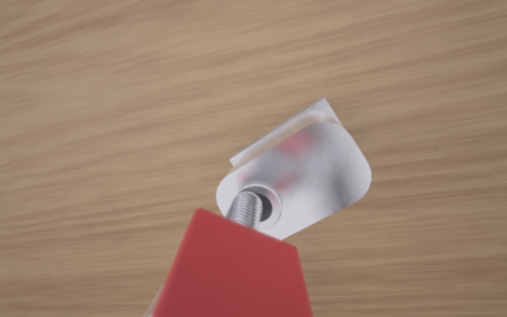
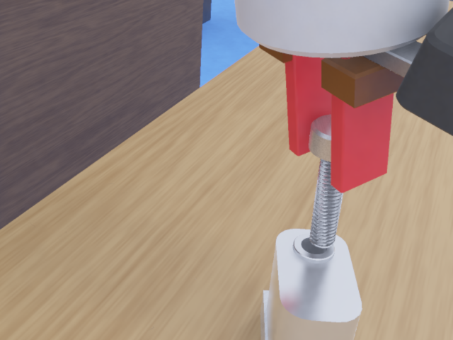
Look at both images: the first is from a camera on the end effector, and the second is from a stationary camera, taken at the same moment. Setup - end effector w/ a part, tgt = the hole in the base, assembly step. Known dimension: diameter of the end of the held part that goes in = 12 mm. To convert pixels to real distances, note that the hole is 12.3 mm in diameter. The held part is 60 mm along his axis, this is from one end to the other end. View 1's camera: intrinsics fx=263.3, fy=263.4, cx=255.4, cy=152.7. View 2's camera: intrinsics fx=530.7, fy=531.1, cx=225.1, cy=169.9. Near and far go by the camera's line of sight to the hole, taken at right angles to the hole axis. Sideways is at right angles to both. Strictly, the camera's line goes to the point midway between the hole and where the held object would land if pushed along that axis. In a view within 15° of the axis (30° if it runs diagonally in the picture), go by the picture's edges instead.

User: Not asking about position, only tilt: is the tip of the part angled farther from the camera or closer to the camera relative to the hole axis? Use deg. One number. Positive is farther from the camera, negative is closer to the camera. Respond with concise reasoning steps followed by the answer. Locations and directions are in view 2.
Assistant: If it were straight, the part would be seen about 52° from end-on
It's seen about 51° from end-on
Its rear end leans 52 - 51 = 1° closer to the camera, so its tip points farther from the camera
So: 1
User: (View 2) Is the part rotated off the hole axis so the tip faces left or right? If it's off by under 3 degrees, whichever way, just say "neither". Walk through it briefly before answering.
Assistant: Tip at (321, 240)
30 mm back along its center line: (330, 187)
If it were straight, that would be at (332, 186)
The difference has a component of 2.3 px left
At about 2.35 px/mm, that's 2.3 / 2.35 = 1.0 mm
Its rear end leans asin(1.0 / 30) = 2° that way, so its tip points right
So: neither
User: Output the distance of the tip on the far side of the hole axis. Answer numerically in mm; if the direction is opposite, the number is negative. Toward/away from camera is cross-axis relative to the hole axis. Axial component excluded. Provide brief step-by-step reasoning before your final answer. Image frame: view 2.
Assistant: View 2: tip at (321, 240), hole at (314, 245)
View 1: tip at (247, 205), hole at (256, 208)
Let g be the gap along the axis, d the offset away from view 2's camera, and s the offset to the right in view 2
s ≈ 3.0 mm
In view 2 it looks 3.1 mm out along the axis: 0.78 g + 0.62 d = 3.1
In view 1 it looks -3.7 mm across the axis (right is positive): -0.77 d - 0.64 s = -3.7
Solving: g = 2.1 mm, d = 2.3 mm
So: 2.3
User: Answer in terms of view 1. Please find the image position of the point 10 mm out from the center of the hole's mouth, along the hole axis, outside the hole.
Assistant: (252, 220)
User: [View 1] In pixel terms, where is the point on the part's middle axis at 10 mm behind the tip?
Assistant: (242, 218)
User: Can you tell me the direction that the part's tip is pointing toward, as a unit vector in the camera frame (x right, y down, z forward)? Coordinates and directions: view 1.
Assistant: [0.13, -0.27, 0.96]
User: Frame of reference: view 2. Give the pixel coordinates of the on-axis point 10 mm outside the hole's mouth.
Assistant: (317, 228)
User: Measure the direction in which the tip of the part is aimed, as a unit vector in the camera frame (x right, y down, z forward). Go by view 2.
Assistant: [-0.02, 0.84, 0.54]
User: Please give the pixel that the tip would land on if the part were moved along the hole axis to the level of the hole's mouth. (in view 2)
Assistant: (321, 243)
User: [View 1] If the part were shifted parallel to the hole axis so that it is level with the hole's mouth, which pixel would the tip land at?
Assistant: (248, 202)
